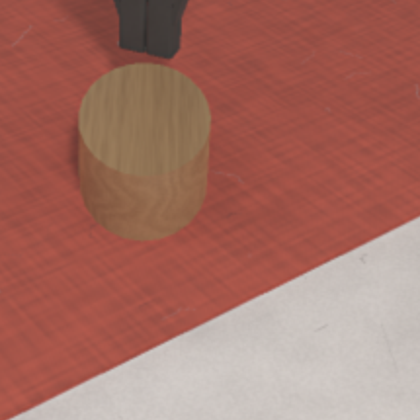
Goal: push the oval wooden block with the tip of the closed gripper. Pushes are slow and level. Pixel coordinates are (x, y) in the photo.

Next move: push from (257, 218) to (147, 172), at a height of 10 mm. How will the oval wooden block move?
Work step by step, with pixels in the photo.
In the photo, it goes mostly left.
The center of mass is at (144, 147).
The push's line passes below the center of mass.
Pushing left, below the center of mass, turns it clockwise.
Answer: It slides, and turns clockwise by about 25° (seen from above).
